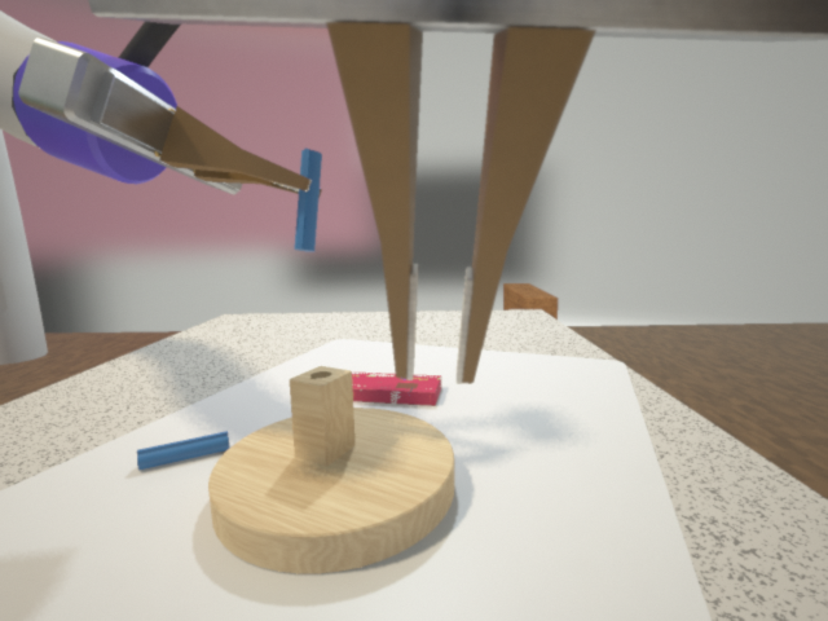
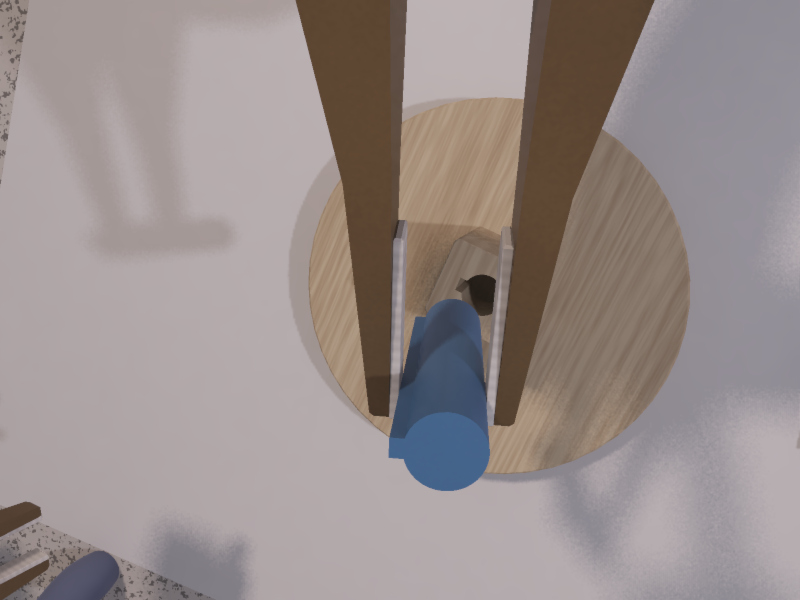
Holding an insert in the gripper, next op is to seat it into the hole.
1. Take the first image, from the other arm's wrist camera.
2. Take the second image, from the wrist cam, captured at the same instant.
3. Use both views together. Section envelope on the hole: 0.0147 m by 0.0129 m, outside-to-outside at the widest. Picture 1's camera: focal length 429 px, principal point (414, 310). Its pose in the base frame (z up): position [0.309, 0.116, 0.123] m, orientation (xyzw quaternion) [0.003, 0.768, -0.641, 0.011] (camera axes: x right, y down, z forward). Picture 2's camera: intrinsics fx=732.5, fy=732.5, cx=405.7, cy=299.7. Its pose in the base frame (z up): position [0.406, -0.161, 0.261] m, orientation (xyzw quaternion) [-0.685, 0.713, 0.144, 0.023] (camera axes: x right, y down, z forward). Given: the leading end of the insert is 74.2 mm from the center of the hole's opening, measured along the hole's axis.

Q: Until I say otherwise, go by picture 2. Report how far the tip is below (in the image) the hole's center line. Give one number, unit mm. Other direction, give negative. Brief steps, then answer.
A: Tip at (452, 325), hole at (482, 295)
Gap along the axis ≈ 74.2 mm
Pushed straight in, it lands at (493, 275)
Its miss has a component of 20.5 px up in the image
Scale that way ≈ 3.23 px/mm
Offset = 20.5 / 3.23 = 6.3 mm
=> -6.3
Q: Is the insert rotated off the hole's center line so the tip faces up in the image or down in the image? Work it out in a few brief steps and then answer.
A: Tip at (452, 325)
50 mm back along its center line: (447, 432)
If it were straight, that would be at (392, 398)
The difference has a component of 31.1 px down in the image
At about 6.75 px/mm, that's 31.1 / 6.75 = 4.6 mm
Its tail end leans asin(4.6 / 50) = 5° that way, so its tip points up in the image
=> up
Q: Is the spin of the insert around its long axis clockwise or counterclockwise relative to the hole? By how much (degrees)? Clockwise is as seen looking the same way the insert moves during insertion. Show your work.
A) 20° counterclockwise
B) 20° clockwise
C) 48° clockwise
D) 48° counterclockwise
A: Across its tip, its midline runs from (419, 323) to (484, 328)
Matched to the hole, that would run from (422, 313) to (482, 338)
So it's rolled about 20° counterclockwise
=> A
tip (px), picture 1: (304, 250)
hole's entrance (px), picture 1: (321, 374)
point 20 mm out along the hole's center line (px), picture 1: (319, 342)
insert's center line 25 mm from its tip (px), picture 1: (307, 207)
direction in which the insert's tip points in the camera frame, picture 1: [-0.08, 1.00, 0.03]
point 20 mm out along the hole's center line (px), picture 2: (472, 307)
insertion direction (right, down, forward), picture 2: [0.23, -0.17, 0.96]
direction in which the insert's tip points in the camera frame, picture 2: [0.07, -0.27, 0.96]
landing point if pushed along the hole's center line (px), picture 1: (312, 372)
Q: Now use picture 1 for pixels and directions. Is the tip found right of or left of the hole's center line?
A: left
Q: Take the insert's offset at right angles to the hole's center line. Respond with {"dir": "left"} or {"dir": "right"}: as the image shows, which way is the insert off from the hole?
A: {"dir": "left"}
